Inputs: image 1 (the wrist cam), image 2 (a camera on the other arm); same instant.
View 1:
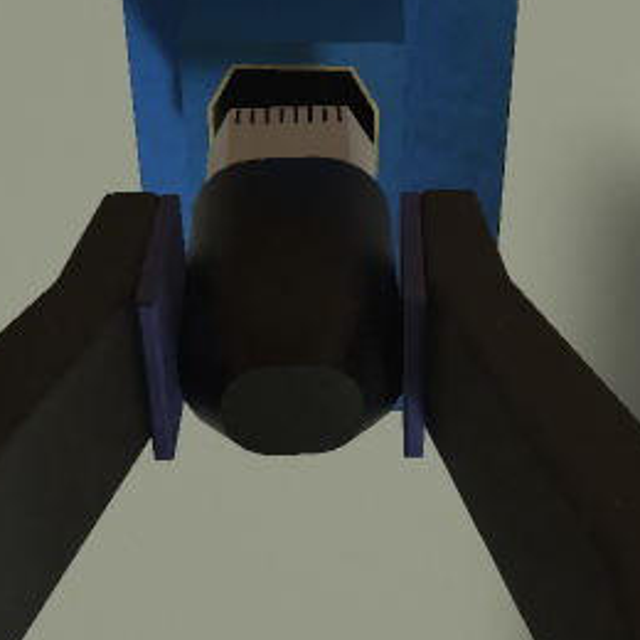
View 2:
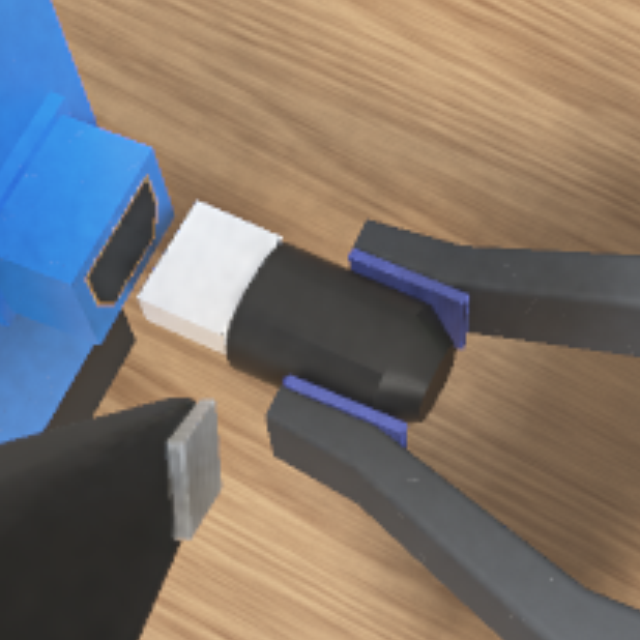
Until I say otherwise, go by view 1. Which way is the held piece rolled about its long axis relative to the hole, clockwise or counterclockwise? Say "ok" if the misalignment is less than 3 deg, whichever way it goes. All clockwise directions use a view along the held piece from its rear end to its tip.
ok
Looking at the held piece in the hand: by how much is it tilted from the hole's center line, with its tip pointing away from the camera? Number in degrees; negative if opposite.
1
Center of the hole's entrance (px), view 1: (293, 119)
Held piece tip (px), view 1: (291, 155)
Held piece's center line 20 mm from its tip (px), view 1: (291, 250)
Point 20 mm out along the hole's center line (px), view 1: (285, 209)
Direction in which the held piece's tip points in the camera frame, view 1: [-0.06, -0.61, 0.79]
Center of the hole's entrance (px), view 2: (125, 248)
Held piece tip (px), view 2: (173, 267)
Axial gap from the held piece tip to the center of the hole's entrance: 8.5 mm
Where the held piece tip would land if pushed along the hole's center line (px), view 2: (125, 248)
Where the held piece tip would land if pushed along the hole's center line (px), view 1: (294, 119)
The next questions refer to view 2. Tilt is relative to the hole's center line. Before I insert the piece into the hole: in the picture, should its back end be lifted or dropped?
Lifted
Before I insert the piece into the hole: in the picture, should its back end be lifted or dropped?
Lifted
